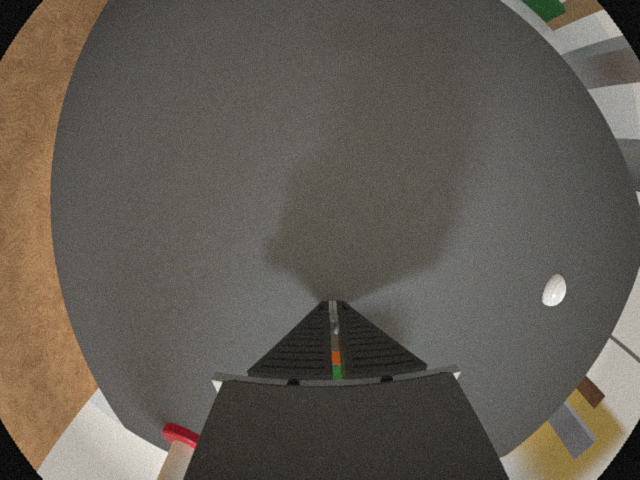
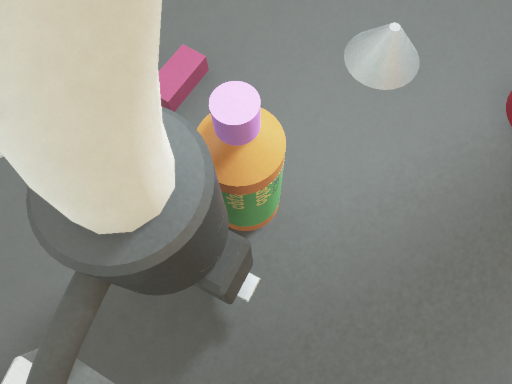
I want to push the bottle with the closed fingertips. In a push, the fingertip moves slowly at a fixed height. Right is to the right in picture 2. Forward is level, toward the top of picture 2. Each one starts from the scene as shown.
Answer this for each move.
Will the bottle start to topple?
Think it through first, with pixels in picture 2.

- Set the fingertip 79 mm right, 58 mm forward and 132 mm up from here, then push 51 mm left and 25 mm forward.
Center of mass: (242, 170)
Path: (311, 132) to (223, 96)
The push is 137 mm up, and the edge of the base is 30 mm past the center of mass.
Tipping takes table friction over about 0.2, and most tables have more.
Answer: Yes

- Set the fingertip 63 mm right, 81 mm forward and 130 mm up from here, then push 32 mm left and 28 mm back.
Center of mass: (242, 170)
Path: (283, 99) to (228, 141)
The push is 135 mm up, and the edge of the base is 30 mm past the center of mass.
Tipping takes table friction over about 0.2, and most tables have more.
Answer: Yes
